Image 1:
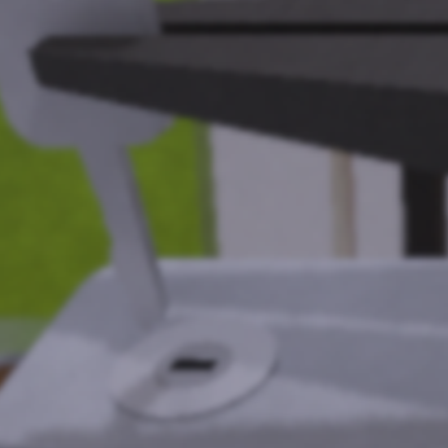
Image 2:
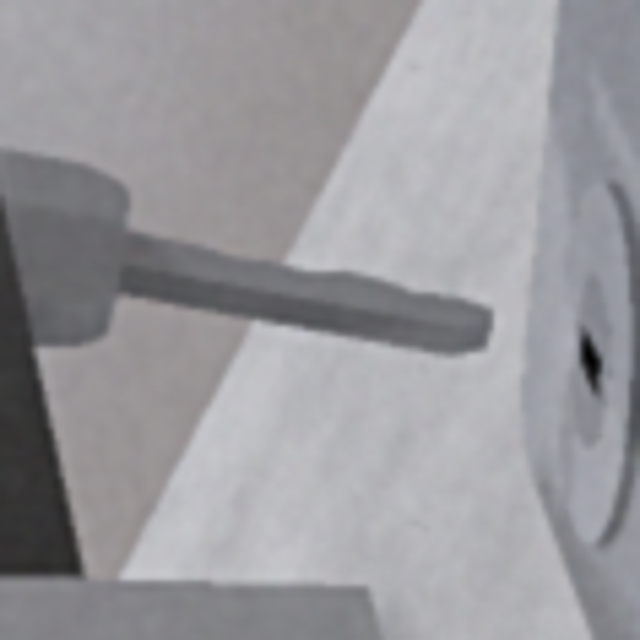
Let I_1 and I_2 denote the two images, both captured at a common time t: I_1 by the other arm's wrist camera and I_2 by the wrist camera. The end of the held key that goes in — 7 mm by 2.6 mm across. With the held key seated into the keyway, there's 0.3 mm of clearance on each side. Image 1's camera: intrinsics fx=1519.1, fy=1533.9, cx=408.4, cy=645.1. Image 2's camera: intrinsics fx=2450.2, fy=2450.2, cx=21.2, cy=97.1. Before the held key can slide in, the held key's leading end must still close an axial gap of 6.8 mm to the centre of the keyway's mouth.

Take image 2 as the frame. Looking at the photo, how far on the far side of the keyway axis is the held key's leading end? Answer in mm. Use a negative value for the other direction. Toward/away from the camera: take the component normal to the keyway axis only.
4.9
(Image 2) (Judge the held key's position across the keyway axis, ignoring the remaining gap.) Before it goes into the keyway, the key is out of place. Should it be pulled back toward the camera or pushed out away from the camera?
Pulled back
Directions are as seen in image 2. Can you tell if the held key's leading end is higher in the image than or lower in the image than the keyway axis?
Higher
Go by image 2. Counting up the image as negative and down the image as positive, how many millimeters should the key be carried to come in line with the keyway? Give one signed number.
+2.0 mm
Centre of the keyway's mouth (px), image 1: (193, 365)
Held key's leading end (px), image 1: (151, 326)
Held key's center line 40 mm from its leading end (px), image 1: (77, 61)
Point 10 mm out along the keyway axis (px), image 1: (176, 309)
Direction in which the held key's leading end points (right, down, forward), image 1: [0.16, 0.80, 0.57]
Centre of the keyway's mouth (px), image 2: (591, 361)
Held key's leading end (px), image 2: (489, 329)
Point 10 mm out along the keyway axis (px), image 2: (456, 354)
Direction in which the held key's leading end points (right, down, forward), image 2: [0.98, 0.18, -0.03]
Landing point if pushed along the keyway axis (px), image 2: (578, 333)
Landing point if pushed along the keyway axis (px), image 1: (163, 363)
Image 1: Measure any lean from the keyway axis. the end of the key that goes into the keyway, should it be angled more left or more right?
right
